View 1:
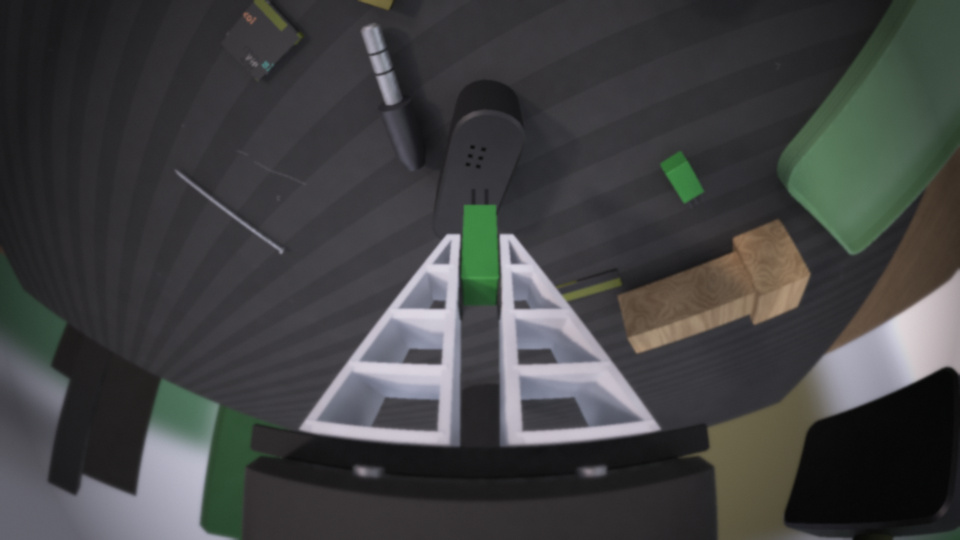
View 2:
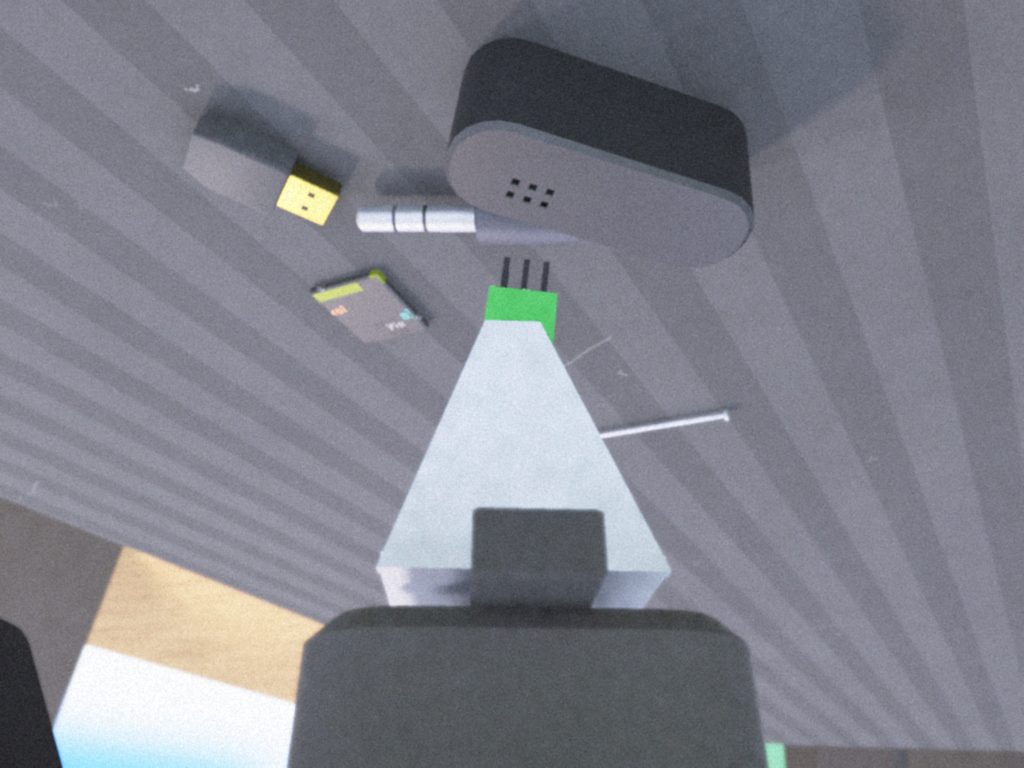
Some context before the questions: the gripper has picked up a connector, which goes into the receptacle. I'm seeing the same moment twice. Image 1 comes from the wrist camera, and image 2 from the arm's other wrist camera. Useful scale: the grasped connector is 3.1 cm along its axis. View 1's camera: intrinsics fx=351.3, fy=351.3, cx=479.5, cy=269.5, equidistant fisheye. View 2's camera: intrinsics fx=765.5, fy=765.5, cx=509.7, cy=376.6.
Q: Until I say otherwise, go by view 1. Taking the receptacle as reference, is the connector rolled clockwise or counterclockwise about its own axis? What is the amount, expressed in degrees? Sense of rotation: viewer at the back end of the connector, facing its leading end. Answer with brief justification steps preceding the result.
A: Across its leading end, its midline runs from [471, 200] to [488, 200]
Matched to the receptacle, that would run from [472, 198] to [487, 201]
So it's rolled about 14° counterclockwise
Answer: 14 degrees counterclockwise
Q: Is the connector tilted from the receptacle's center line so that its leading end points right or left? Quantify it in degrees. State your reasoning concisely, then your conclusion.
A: Leading end at [479, 200]
30 mm back along its center line: [479, 288]
If it were straight, that would be at [479, 288]
The difference has a component of 0.0 px right
At about 4.41 px/mm, that's 0.0 / 4.41 = 0.0 mm
Its back end leans asin(0.0 / 30) = 0° that way
Answer: 0 degrees
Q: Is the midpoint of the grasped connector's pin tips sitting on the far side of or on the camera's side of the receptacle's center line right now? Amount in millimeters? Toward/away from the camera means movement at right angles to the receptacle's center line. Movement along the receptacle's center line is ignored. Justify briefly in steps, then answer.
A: View 1: leading end at [479, 200], receptacle at [475, 157]
View 2: leading end at [526, 267], receptacle at [530, 194]
Let g be the gap along the axis, d the offset away from view 1's camera, and s the offset to the right in view 1
s ≈ 1.4 mm
In view 1 it looks 12.0 mm out along the axis: 0.57 g + 0.82 d - 0.01 s = 12.0
In view 2 it looks 12.8 mm out along the axis: 0.7 g - 0.01 d - 0.71 s = 12.8
Solving: g = 19.7 mm, d = 0.9 mm
Answer: 0.9 mm to the far side
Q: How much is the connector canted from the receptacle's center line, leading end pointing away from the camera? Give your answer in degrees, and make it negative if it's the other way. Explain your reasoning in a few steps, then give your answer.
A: If it were straight, the connector would be seen about 42° from end-on
It's seen about 42° from end-on
Its back end leans 42 - 42 = 0°
Answer: 0
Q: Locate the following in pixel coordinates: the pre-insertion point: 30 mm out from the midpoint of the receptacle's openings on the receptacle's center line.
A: [474, 223]
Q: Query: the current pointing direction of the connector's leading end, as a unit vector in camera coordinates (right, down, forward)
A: [0.00, -0.80, 0.60]
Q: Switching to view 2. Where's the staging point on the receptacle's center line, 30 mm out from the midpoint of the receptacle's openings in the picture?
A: [515, 317]
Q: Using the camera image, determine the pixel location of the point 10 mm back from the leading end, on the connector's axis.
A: [521, 312]
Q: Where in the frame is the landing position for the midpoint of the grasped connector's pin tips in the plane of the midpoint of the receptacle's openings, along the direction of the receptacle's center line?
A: [535, 189]
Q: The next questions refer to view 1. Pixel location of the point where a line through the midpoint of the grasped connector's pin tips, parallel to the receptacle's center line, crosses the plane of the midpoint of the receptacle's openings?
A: [479, 159]
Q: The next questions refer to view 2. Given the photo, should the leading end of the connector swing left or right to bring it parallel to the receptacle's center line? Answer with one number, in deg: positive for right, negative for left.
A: 0
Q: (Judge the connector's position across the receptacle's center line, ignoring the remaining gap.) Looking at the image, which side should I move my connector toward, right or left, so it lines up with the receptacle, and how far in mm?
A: Left, 0.9 mm
